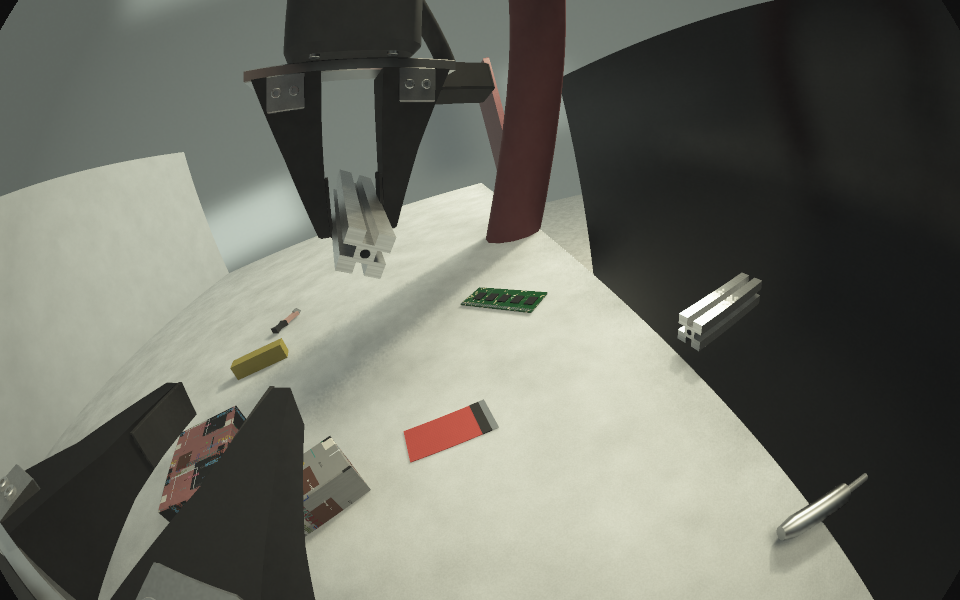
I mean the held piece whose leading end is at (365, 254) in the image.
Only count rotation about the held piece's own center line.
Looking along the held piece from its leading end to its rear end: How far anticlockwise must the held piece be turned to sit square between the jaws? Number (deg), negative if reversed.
22

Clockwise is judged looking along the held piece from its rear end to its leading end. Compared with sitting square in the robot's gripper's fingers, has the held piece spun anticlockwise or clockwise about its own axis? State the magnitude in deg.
22° anticlockwise

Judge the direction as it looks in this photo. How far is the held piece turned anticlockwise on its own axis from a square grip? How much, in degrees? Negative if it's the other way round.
-22

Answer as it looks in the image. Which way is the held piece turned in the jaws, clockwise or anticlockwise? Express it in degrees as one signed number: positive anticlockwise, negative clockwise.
-22
